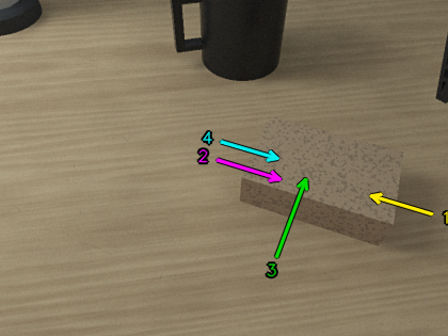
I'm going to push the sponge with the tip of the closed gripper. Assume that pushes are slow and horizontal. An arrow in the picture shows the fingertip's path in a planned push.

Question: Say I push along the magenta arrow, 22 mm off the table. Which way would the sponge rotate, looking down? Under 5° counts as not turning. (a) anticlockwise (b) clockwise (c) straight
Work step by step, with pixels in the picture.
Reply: The push goes from (217, 160) to (279, 178).
In the picture, it goes mostly right.
The center of mass is at (320, 176). Projected to the push's height, it's at (322, 171).
The push's line passes below the center of mass.
Pushing right, below the center of mass, turns it counterclockwise.
Answer: a
